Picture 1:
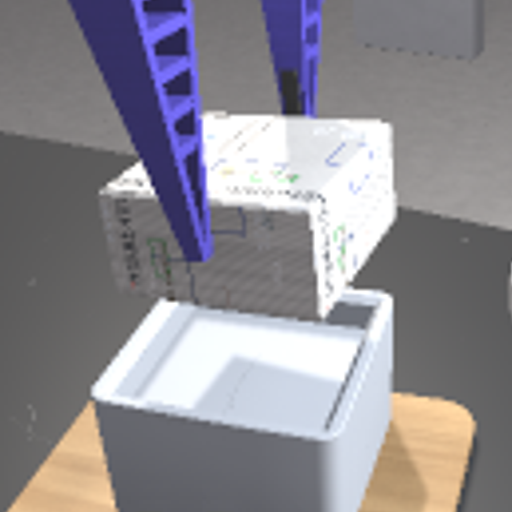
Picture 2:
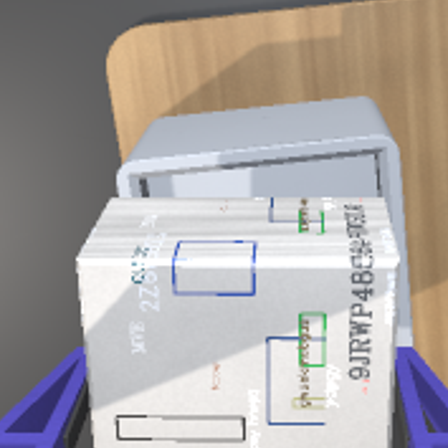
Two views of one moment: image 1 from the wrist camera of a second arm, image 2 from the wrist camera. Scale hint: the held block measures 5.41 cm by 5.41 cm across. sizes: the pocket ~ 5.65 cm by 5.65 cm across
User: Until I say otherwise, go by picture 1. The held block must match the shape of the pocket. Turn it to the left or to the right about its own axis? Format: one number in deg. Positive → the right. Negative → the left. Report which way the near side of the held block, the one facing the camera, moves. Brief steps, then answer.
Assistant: Across its leading end, its midline runs from (174, 246) to (358, 268)
Matched to the pocket, that would run from (170, 251) to (361, 262)
So it's rolled about 6° to the left
Answer: 6

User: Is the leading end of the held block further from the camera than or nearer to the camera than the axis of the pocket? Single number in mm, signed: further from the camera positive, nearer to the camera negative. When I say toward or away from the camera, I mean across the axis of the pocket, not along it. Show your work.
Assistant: Picture 1: leading end at (262, 256), pocket at (249, 342)
Picture 2: leading end at (250, 314), pocket at (271, 279)
Let g be the gap along the axis, d the offset away from picture 1's camera, and s the offset to the right in picture 1
s ≈ 5.2 mm
In picture 1 it looks 21.6 mm out along the axis: 0.82 g + 0.57 d - 0.01 s = 21.6
In picture 2 it looks -4.2 mm across the axis (right is positive): -0.87 d - 0.5 s = -4.2
Solving: g = 25.1 mm, d = 1.8 mm
Answer: 1.8

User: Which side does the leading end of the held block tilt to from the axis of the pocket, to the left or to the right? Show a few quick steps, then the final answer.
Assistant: Leading end at (262, 256)
20 mm back along its center line: (253, 185)
If it were straight, that would be at (257, 186)
The difference has a component of 3.5 px to the left
At about 4.06 px/mm, that's 3.5 / 4.06 = 0.9 mm
Its back end leans asin(0.9 / 20) = 3° that way, so its leading end points to the right
Answer: right

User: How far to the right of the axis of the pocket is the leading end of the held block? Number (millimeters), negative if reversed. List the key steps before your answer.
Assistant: Leading end at (262, 256), pocket at (249, 342)
Gap along the axis ≈ 25.1 mm
Pushed straight in, it lands at (268, 337)
Its miss has a component of 19.3 px to the right
Scale that way ≈ 3.71 px/mm
Offset = 19.3 / 3.71 = 5.2 mm
Answer: 5.2
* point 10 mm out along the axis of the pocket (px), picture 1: (246, 311)
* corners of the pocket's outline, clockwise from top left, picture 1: (192, 277), (375, 300), (322, 425), (109, 389)
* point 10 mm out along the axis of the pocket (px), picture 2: (270, 298)
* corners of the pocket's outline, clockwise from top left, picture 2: (137, 181), (378, 156), (396, 371), (172, 393)
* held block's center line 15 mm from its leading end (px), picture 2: (245, 355)
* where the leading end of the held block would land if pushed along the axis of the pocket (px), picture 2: (254, 265)

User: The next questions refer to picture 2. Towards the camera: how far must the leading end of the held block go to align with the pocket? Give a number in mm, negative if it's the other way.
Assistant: -3.5

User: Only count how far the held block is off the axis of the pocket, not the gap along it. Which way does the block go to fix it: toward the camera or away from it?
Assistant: Away from the camera, 3.5 mm.
